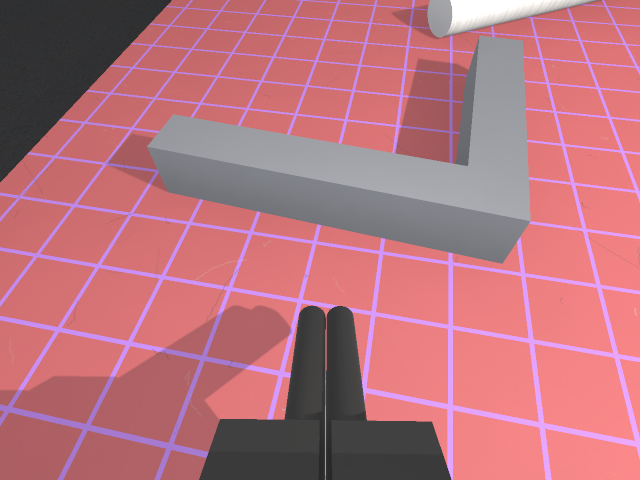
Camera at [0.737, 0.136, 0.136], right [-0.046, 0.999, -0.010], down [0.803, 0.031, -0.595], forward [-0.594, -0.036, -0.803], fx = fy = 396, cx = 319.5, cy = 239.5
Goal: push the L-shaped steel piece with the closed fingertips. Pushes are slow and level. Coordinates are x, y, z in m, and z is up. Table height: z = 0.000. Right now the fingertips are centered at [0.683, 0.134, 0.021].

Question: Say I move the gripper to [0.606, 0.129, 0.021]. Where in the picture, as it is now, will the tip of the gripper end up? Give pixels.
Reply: [321, 154]

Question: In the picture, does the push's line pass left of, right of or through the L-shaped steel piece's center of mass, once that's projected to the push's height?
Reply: Left of it

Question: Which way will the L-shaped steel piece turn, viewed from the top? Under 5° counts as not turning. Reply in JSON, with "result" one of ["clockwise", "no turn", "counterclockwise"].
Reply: {"result": "clockwise"}

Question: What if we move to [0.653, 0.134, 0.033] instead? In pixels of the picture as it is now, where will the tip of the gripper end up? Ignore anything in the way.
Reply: [329, 221]

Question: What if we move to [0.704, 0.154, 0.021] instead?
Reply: [395, 391]
